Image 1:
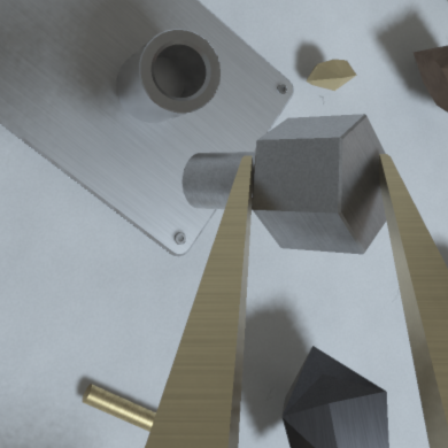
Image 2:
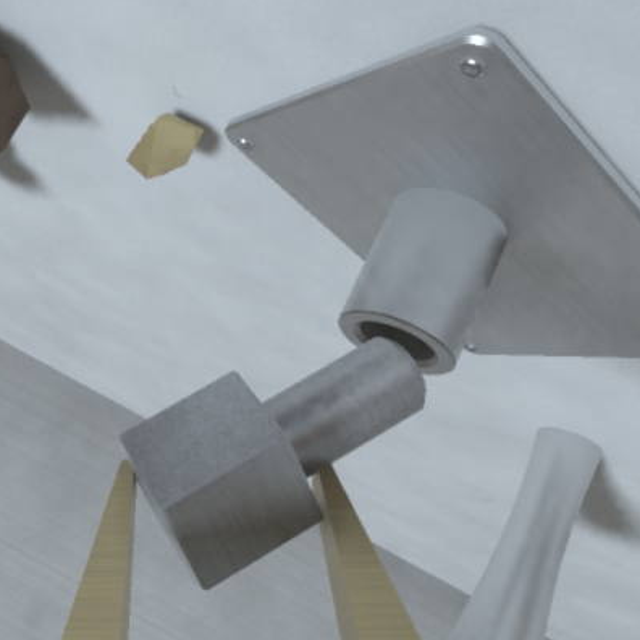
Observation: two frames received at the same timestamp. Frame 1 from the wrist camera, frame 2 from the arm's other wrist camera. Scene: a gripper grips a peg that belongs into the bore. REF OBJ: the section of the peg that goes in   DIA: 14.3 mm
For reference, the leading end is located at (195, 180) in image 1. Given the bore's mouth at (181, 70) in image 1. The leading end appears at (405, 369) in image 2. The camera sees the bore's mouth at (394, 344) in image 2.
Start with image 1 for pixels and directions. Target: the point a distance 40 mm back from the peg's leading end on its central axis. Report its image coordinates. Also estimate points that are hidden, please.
(332, 181)

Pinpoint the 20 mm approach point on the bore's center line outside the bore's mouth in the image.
(204, 57)

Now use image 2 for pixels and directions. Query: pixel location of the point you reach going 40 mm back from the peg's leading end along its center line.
(202, 488)

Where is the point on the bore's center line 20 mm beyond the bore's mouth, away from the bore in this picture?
(357, 428)

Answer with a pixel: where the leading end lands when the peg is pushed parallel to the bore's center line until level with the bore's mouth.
(439, 289)

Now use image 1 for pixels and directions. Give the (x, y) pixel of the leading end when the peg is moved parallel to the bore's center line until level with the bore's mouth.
(176, 180)

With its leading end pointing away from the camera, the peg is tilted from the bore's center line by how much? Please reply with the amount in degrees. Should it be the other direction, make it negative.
-31.2

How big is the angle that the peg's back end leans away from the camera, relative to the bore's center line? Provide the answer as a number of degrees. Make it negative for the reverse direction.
+31.2

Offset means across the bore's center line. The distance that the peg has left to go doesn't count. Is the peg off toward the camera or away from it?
toward

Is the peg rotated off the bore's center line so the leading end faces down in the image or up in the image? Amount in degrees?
up, 10.6 deg

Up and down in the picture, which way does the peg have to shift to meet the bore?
Up

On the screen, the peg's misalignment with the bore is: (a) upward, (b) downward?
(b) downward

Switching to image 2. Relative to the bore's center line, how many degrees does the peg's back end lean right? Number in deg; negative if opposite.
-32.5

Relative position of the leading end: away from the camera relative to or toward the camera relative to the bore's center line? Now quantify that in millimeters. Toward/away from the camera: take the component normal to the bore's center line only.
toward, 32.2 mm

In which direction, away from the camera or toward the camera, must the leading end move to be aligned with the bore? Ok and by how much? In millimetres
away, 32.2 mm
